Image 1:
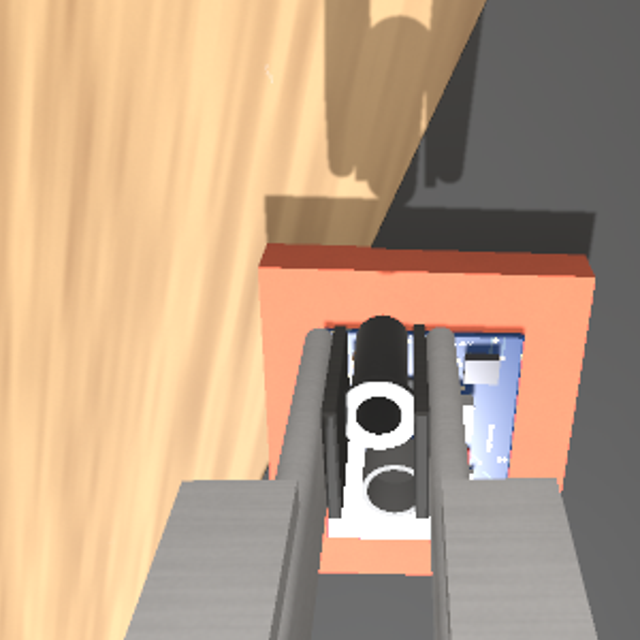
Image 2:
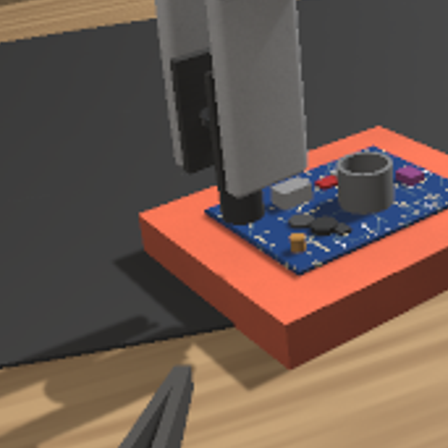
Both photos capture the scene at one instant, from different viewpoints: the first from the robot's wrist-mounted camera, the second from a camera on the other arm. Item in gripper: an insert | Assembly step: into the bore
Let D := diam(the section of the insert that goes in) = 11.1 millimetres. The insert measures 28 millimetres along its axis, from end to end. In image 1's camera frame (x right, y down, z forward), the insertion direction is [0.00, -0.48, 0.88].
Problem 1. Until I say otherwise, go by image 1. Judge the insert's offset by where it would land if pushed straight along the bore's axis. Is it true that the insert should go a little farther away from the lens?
Yes
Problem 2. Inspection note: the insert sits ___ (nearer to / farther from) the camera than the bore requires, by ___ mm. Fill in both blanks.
Nearer to, 43 mm
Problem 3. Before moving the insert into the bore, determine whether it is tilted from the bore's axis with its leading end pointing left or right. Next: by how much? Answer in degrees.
0°
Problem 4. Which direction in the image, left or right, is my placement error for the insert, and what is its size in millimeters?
Left, 4 mm
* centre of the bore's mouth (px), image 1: (394, 491)
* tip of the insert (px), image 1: (382, 338)
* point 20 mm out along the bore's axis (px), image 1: (393, 552)
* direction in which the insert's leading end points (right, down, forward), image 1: [0.00, -0.48, 0.88]
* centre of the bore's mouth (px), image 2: (364, 163)
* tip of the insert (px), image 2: (243, 214)
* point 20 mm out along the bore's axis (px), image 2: (361, 96)
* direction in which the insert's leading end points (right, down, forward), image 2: [0.05, 0.91, 0.41]
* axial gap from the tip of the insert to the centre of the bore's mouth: 1 mm
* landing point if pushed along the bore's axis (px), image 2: (243, 218)
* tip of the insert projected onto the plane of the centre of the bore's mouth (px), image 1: (382, 335)
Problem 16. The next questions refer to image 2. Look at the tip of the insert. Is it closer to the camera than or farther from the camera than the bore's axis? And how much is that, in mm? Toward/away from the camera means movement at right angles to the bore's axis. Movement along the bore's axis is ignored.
closer, 27 mm
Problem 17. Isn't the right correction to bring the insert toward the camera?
No
